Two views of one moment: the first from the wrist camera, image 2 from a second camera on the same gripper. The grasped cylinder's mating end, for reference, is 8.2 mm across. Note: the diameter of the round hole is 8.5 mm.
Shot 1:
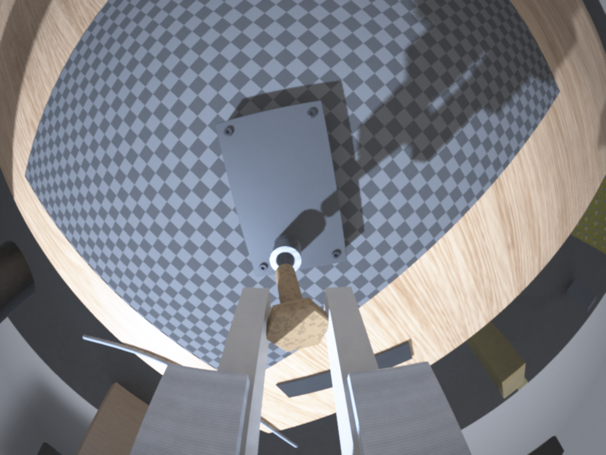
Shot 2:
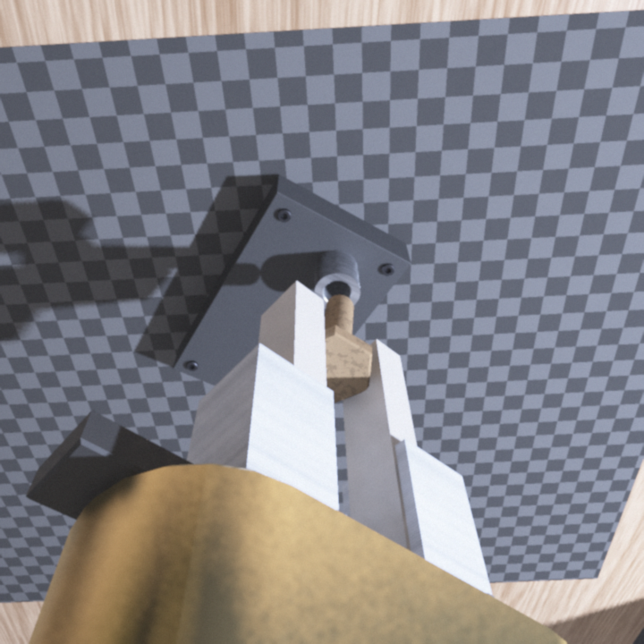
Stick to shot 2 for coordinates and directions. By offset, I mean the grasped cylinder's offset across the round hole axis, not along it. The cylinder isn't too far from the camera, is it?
No, it isn't.
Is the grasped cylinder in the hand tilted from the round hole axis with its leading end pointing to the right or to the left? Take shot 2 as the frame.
Right
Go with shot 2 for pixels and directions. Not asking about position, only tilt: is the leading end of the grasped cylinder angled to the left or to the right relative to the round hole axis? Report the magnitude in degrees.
4.5° right
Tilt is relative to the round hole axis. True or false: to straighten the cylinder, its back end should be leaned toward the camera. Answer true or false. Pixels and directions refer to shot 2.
false
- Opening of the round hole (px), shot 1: x=285, y=260
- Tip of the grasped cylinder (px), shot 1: x=285, y=272
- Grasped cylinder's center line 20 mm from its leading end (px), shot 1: x=291, y=302
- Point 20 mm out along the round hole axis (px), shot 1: x=283, y=285
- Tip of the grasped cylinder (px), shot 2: x=339, y=307
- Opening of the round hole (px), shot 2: x=337, y=292
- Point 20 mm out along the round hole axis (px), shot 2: x=339, y=331
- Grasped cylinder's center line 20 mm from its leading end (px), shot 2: x=336, y=341
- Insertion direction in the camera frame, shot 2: [-0.01, -0.59, 0.81]
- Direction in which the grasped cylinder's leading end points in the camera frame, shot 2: [0.07, -0.48, 0.88]
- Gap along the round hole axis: 9 mm
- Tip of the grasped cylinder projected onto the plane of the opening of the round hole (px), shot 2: x=338, y=291
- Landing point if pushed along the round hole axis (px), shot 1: x=285, y=262
